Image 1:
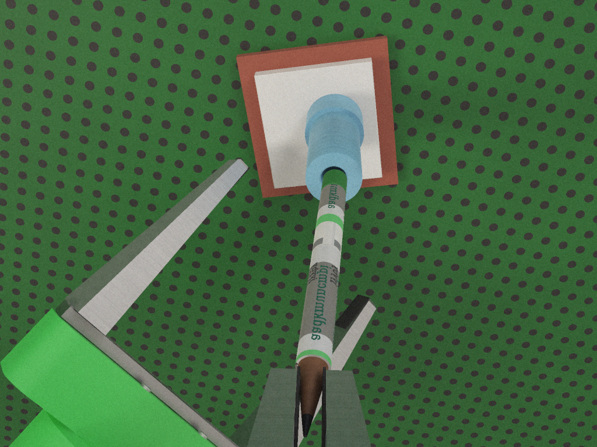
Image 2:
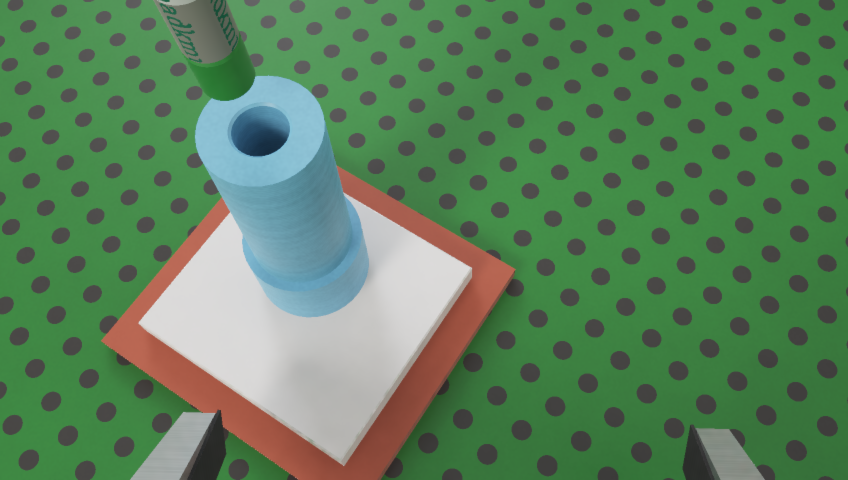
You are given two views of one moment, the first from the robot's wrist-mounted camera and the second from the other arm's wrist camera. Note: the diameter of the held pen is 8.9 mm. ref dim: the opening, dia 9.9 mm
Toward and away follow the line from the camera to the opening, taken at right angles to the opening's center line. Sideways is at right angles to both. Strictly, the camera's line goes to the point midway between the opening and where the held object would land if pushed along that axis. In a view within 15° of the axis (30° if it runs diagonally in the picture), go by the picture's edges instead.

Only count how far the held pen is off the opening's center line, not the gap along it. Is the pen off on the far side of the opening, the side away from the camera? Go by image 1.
No

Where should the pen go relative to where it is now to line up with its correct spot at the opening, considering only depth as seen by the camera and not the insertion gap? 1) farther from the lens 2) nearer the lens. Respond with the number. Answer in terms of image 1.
1

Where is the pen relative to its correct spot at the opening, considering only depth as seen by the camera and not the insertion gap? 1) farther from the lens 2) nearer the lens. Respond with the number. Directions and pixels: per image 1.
2

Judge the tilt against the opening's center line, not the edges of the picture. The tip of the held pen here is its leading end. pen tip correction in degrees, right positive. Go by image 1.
-3

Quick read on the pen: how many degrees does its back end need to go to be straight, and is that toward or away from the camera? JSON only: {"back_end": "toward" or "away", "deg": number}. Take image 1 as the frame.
{"back_end": "toward", "deg": 2}
